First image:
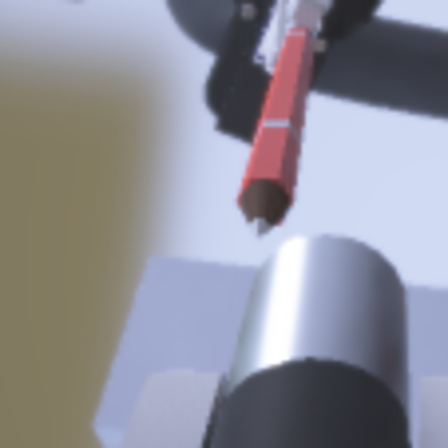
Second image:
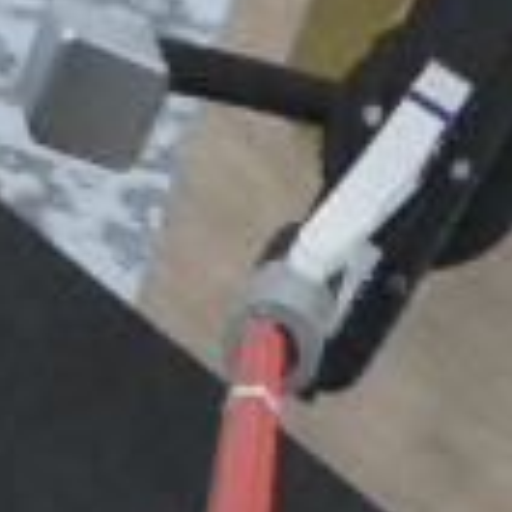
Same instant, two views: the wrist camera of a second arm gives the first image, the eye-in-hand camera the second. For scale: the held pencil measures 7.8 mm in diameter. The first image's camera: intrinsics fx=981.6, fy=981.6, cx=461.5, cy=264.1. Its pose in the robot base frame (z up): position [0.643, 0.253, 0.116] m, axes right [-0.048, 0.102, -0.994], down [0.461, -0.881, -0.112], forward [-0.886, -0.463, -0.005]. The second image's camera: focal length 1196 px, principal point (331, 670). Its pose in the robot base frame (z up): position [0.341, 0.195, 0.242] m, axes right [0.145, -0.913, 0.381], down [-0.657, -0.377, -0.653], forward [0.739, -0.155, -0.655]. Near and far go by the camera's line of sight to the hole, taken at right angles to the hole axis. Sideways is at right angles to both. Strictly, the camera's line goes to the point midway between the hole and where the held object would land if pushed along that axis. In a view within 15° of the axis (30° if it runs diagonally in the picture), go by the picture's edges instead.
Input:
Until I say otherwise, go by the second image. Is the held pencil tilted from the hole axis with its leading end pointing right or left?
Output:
Left

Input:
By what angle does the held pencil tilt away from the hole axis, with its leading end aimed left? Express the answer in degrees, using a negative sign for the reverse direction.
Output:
5

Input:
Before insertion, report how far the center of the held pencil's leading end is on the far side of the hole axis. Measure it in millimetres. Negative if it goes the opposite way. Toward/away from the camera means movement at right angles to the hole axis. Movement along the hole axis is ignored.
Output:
-9.4

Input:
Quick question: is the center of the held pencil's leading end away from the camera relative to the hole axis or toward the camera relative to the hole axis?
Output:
Toward

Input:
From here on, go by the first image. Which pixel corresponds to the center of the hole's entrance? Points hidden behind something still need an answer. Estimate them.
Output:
(328, 304)

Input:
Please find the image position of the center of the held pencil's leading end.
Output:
(257, 235)

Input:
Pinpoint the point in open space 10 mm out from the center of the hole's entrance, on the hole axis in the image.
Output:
(333, 264)

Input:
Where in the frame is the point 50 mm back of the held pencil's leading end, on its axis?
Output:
(280, 130)

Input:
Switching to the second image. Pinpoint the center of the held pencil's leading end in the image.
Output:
(263, 314)

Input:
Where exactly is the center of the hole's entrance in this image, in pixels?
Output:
(270, 350)

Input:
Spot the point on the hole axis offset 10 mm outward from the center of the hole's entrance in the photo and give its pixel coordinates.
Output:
(262, 370)

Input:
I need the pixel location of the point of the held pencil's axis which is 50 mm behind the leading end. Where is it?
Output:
(247, 436)

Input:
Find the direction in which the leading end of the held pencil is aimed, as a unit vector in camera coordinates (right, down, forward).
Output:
[0.00, -0.58, 0.81]

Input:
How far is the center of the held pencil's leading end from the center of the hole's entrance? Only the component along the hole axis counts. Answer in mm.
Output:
9.6 mm

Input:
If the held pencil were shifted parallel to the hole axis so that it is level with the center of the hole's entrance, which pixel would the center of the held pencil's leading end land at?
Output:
(271, 296)

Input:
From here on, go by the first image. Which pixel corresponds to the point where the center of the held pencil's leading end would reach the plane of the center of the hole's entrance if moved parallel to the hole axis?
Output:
(247, 272)

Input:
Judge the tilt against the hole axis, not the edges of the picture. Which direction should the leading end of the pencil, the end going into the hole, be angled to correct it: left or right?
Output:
left
